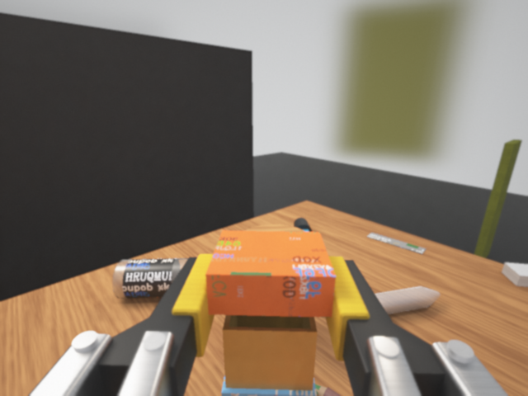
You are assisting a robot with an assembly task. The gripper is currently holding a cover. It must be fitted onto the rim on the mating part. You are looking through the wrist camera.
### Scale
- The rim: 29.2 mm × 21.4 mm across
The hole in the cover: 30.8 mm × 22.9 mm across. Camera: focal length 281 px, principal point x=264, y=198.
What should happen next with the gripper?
It's lined up and straight, so slide it straight on.
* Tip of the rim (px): x=269, y=307
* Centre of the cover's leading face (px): x=270, y=286
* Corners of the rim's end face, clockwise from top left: x=231, y=286, x=308, y=288, x=317, y=332, x=222, y=329
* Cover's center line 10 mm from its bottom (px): x=270, y=260
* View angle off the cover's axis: 54°
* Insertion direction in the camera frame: [0.00, 0.95, 0.32]
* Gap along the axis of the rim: 8 mm
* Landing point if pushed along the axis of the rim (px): x=269, y=307
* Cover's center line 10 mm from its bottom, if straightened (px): x=270, y=260
